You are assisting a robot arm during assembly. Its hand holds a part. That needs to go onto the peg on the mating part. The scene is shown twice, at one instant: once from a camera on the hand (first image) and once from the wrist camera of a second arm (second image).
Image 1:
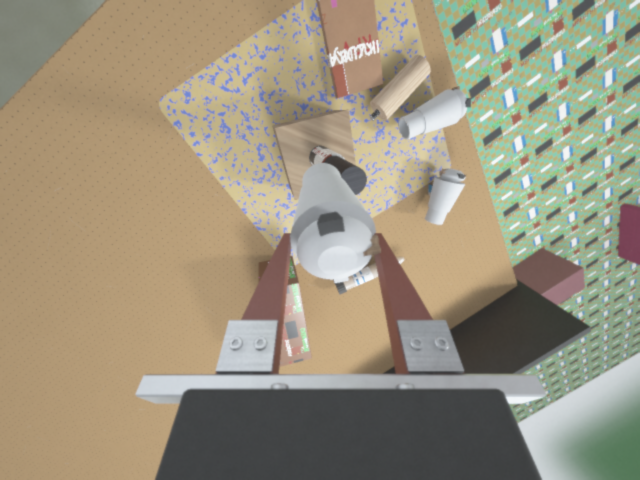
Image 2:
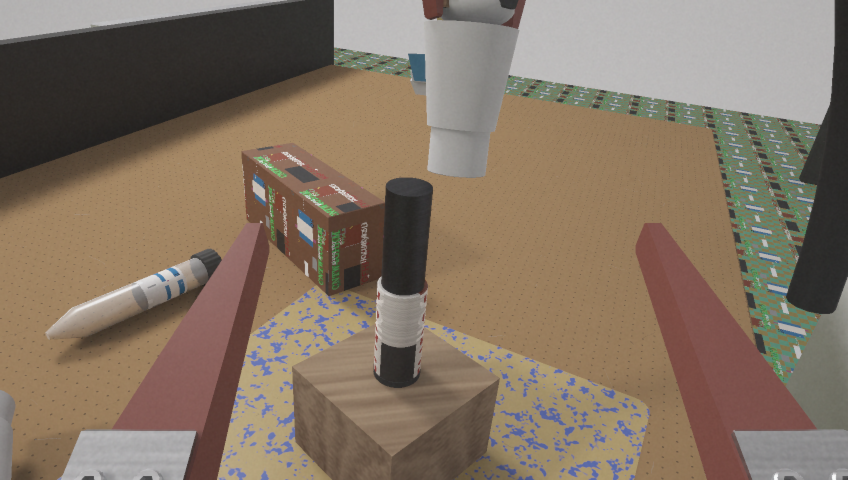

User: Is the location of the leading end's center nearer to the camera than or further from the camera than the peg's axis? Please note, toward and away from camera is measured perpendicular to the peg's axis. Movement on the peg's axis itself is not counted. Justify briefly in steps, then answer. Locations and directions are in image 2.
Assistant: Image 2: leading end at (456, 172), peg at (409, 186)
Image 1: leading end at (321, 182), peg at (353, 181)
Let g be the gap along the axis, d the offset away from image 2's camera, and s the offset to the right in image 2
s ≈ 21.1 mm
In image 2 it looks 8.2 mm out along the axis: 0.92 g + 0.4 d - 0.02 s = 8.2
In image 1 it looks 12.8 mm across the axis (down is positive): 1.0 d - 0.01 s = 12.8
Solving: g = 3.7 mm, d = 13.0 mm
So: Further
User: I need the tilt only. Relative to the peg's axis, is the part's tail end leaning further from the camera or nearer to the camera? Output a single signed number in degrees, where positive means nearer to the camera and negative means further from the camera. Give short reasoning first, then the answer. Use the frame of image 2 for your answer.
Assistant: If it were straight, the part would be seen about 68° from end-on
It's seen about 81° from end-on
Its tail end leans 81 - 68 = 13° further from the camera, so its leading end points nearer to the camera
So: -13
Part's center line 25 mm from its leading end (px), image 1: (325, 199)
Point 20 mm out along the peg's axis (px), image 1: (363, 188)
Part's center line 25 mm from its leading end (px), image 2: (461, 119)
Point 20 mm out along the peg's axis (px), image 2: (412, 145)
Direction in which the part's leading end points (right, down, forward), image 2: [-0.09, 0.96, 0.27]
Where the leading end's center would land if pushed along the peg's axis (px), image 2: (455, 179)
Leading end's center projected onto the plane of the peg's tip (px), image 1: (320, 180)
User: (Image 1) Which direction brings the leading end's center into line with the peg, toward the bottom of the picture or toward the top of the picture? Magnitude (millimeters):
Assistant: 1.9 mm down
